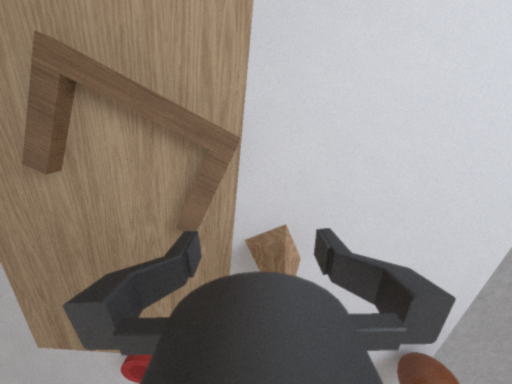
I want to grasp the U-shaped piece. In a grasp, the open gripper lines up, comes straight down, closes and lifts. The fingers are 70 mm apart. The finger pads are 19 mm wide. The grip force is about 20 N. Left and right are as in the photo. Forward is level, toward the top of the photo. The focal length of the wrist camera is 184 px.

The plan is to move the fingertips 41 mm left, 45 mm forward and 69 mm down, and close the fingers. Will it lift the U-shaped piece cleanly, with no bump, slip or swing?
Yes.
